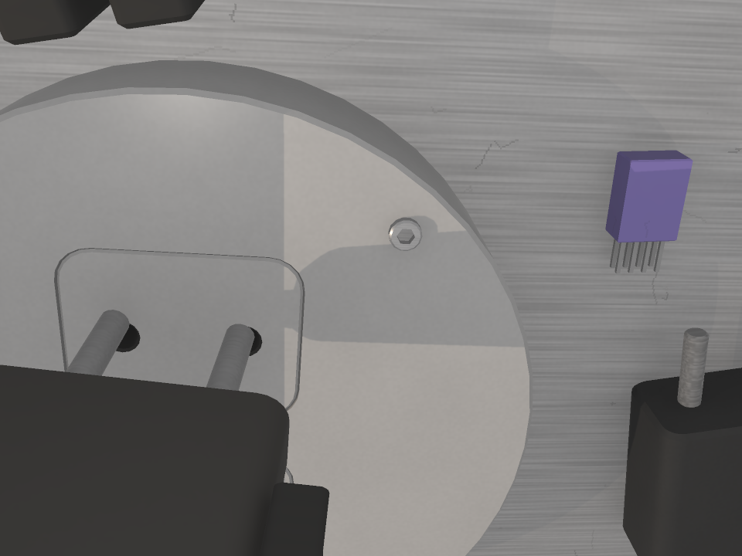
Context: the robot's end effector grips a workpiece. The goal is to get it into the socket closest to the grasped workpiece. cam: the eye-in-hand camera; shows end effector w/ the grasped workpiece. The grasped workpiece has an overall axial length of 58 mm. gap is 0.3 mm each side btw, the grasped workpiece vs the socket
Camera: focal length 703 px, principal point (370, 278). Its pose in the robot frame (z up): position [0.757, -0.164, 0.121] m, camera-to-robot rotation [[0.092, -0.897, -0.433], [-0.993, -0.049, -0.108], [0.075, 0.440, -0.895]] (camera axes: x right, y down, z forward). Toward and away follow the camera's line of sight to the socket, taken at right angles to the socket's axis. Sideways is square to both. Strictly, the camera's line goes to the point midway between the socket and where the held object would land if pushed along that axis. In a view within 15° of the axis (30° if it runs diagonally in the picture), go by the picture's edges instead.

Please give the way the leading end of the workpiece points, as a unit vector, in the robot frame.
[0.12, -0.11, -0.99]
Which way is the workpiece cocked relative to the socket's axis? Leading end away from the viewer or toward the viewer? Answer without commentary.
toward
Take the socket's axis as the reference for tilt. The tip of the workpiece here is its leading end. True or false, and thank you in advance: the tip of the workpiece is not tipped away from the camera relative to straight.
True
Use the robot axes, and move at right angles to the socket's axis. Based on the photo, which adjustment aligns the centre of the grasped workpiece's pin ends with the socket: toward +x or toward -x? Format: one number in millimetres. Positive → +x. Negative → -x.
-3.9
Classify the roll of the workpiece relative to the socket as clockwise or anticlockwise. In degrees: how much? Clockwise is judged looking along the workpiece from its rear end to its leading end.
clockwise, 1°
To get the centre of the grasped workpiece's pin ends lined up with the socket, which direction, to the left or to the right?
right
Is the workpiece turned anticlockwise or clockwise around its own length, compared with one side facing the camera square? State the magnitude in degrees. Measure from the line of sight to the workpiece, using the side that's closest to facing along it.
anticlockwise, 21°
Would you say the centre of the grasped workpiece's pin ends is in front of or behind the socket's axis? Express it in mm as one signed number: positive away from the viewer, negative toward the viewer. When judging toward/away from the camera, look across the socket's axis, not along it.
-3.7
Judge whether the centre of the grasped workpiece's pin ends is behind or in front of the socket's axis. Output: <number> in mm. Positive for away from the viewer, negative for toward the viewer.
-3.7
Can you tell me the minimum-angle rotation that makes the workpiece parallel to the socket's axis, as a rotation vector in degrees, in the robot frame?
[6, 7, 0]
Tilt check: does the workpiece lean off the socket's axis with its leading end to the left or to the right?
right
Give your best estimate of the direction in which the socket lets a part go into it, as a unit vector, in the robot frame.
[0.00, 0.00, -1.00]
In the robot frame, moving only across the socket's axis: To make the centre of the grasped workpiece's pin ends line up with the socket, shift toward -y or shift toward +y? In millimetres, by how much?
-y, 0.2 mm
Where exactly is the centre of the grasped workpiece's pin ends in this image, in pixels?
(178, 326)
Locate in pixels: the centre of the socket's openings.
(183, 339)
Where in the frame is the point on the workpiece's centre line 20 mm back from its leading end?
(136, 418)
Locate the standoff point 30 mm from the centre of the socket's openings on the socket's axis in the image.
(142, 468)
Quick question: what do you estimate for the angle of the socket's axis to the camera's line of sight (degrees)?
32°
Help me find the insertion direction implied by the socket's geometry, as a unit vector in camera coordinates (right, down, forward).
[-0.08, -0.44, 0.89]
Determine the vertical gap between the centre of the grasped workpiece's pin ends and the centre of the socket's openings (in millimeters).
2.8 mm
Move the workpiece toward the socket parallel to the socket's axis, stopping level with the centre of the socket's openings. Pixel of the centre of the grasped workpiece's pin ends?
(181, 317)
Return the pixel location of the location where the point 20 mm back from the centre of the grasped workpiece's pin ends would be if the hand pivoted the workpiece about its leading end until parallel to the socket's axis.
(151, 405)
